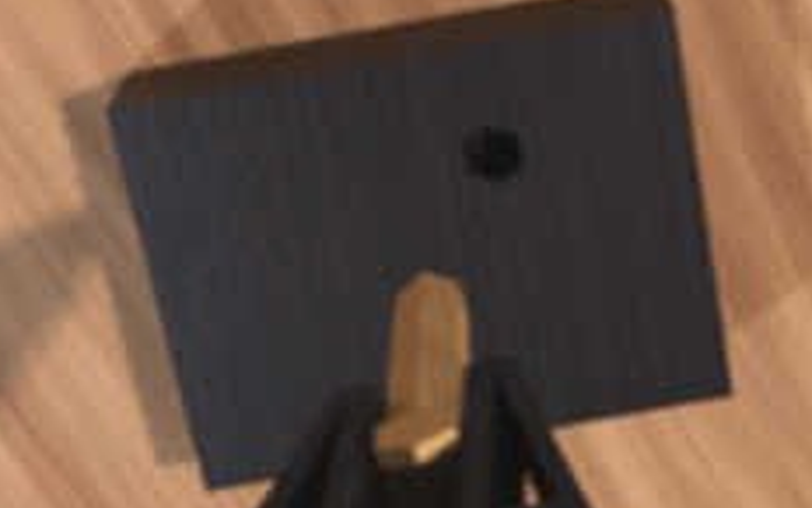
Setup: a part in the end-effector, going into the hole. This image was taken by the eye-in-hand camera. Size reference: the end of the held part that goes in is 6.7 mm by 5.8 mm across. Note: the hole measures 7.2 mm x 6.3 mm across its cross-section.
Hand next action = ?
Tilt the part's rear end 5.9° farther from the camera, pivoting on its leading end. Twist it 3.7° clockwise, as seen from its rear end. Shift the part 6.9 mm right and 5.4 mm farther from the camera. Then guide it straight in.
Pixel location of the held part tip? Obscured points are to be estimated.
(431, 304)
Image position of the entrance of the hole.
(492, 156)
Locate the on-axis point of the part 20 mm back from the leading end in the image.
(429, 389)
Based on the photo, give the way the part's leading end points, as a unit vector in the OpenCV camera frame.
[-0.07, -0.19, 0.98]
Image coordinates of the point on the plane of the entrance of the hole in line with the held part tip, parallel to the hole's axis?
(435, 116)
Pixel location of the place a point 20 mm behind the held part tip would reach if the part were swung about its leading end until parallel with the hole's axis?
(429, 413)
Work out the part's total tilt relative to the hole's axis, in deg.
5.9
